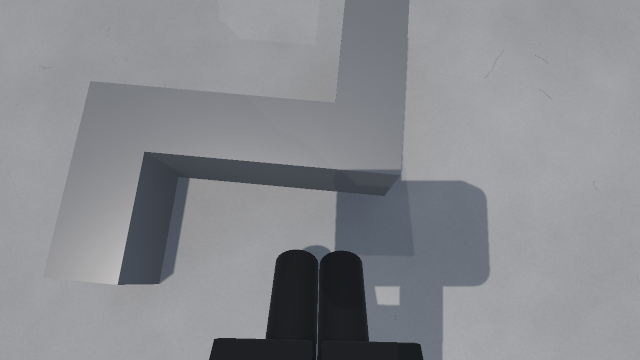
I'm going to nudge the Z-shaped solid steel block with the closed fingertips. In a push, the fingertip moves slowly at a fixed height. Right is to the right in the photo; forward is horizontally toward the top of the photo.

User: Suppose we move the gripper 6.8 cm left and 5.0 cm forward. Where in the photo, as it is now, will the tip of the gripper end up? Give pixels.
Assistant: (118, 110)

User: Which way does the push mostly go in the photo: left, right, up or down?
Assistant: left

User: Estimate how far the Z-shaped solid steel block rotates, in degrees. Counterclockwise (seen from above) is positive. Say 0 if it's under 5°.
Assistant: -22
